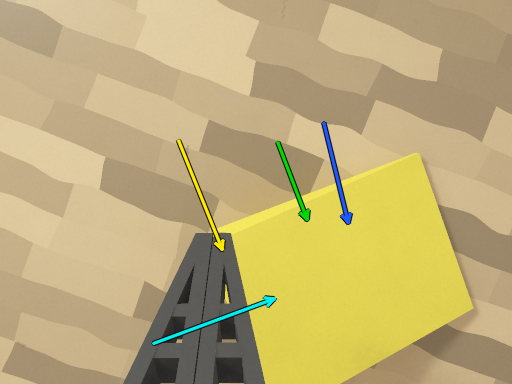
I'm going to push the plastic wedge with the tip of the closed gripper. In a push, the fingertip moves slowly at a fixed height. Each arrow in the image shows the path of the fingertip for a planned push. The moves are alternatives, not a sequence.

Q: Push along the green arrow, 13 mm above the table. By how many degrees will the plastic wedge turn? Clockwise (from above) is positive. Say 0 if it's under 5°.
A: 0

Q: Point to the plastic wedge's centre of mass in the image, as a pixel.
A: (319, 285)

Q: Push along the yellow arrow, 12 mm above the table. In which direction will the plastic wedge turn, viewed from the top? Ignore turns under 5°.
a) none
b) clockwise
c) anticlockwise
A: c
